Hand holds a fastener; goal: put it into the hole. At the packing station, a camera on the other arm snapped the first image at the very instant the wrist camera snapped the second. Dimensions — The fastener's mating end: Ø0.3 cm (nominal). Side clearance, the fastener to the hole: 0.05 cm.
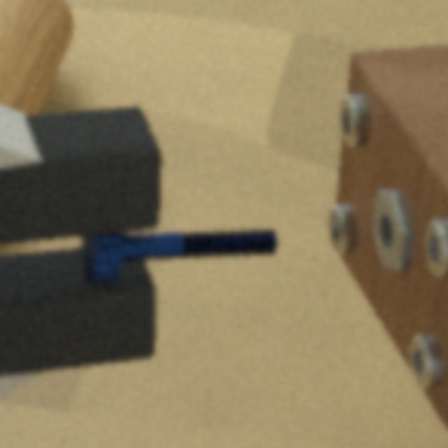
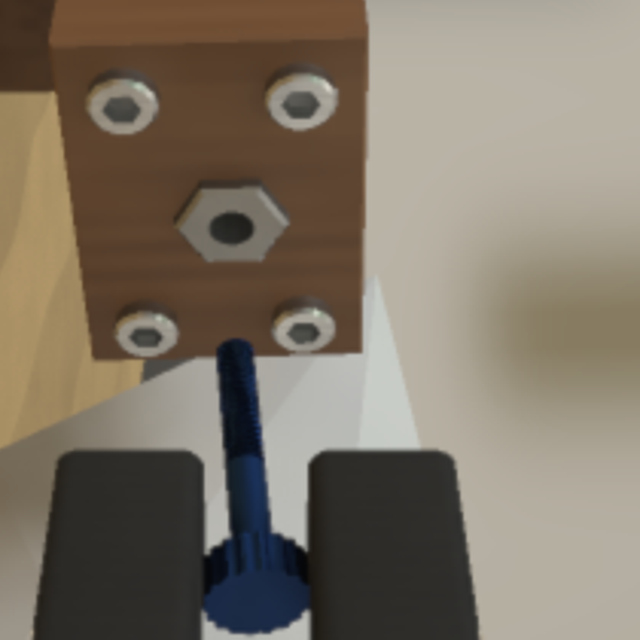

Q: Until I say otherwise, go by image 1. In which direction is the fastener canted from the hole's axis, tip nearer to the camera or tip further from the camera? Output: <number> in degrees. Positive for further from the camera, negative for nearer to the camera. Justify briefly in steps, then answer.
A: If it were straight, the fastener would be seen about 73° from end-on
It's seen about 71° from end-on
Its tail end leans 73 - 71 = 2° nearer to the camera, so its tip points further from the camera
So: 2
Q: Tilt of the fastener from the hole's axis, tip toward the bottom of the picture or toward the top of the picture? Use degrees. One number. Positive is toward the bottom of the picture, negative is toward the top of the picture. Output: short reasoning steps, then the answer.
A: Tip at (274, 242)
20 mm back along its center line: (91, 249)
If it were straight, that would be at (91, 263)
The difference has a component of 14.0 px toward the top of the picture
At about 9.67 px/mm, that's 14.0 / 9.67 = 1.4 mm
Its tail end leans asin(1.4 / 20) = 4° that way, so its tip points toward the bottom of the picture
So: 4
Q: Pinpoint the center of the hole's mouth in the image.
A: (386, 231)
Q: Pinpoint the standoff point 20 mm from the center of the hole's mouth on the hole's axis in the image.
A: (209, 252)
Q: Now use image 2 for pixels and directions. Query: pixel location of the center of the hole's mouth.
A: (231, 228)
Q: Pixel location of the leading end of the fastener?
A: (234, 350)
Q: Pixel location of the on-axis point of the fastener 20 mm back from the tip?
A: (256, 597)
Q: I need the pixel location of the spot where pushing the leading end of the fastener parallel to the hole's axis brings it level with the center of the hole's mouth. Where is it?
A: (234, 227)
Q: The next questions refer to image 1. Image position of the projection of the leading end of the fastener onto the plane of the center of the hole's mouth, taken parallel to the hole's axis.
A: (386, 229)
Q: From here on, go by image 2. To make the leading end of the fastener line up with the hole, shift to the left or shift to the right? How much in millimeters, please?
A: left, 0.3 mm
